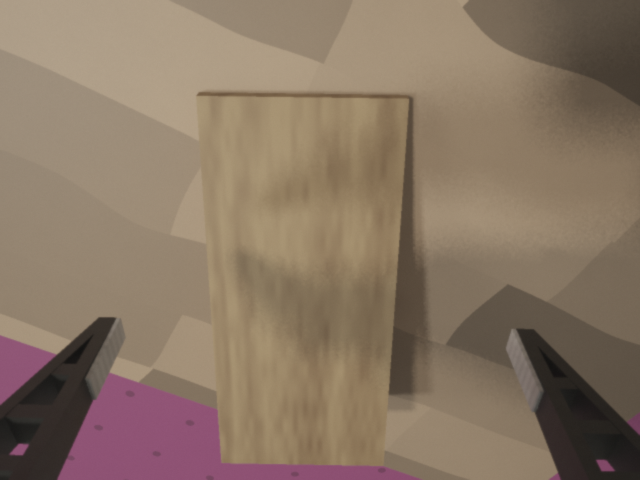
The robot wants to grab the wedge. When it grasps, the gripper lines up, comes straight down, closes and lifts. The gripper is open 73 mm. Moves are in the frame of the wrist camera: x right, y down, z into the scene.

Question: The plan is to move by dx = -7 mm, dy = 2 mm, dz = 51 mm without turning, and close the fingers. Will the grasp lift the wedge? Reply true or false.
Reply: true
